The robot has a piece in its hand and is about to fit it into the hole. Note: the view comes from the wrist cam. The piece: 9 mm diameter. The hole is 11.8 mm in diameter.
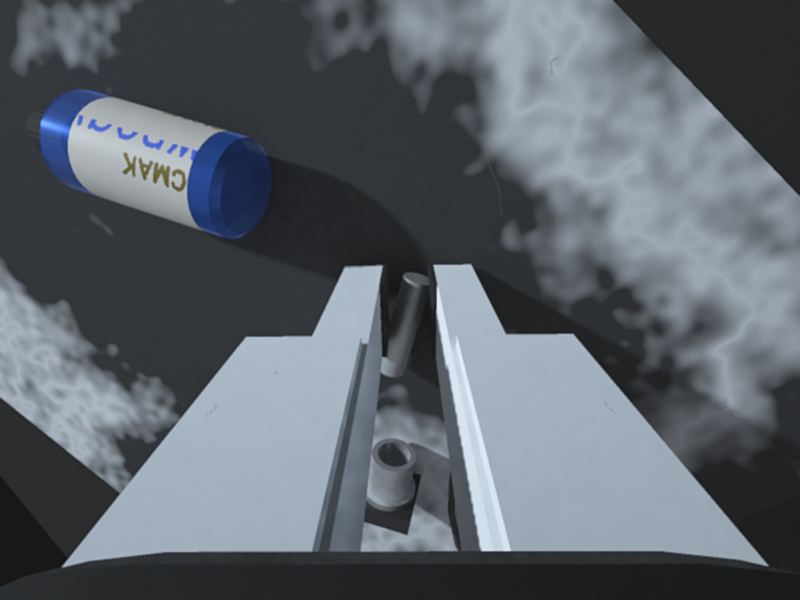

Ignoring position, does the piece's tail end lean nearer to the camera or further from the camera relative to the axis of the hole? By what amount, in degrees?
0 degrees
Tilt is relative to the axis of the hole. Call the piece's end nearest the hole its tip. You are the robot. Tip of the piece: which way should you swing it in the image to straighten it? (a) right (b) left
a
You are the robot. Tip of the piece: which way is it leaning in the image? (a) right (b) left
b
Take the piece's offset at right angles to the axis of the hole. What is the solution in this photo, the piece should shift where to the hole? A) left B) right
B
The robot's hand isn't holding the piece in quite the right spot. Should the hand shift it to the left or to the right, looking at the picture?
It should shift it to the right.
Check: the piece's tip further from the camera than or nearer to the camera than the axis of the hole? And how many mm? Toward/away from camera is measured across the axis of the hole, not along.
4.1 mm further
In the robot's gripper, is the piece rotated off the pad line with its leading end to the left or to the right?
Left
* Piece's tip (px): (390, 369)
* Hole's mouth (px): (394, 454)
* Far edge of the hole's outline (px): (395, 442)
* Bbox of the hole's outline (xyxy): [377, 442, 410, 466]
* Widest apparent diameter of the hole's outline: 33 px
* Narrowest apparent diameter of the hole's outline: 24 px
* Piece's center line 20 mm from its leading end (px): (406, 317)
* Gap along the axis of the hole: 32.2 mm
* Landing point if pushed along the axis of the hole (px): (379, 443)
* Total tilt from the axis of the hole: 7 degrees
